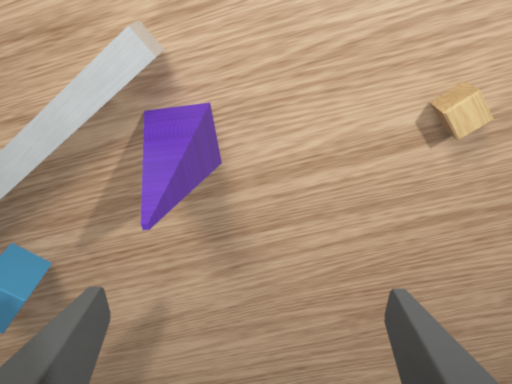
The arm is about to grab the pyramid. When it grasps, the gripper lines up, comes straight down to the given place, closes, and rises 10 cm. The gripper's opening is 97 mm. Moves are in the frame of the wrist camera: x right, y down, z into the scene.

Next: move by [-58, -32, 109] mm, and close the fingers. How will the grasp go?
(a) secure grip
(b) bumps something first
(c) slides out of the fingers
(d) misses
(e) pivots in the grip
a

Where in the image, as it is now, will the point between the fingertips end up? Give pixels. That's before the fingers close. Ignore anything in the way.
[158, 202]

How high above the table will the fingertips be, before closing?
83 mm

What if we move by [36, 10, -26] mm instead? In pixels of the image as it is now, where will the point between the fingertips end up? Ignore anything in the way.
[373, 363]

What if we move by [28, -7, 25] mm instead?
[316, 268]

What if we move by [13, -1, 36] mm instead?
[278, 275]

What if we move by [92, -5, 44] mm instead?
[450, 264]

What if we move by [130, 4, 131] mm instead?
[441, 254]

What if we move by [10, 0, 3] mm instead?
[275, 300]

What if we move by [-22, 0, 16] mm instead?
[192, 290]

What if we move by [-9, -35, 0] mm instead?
[221, 201]
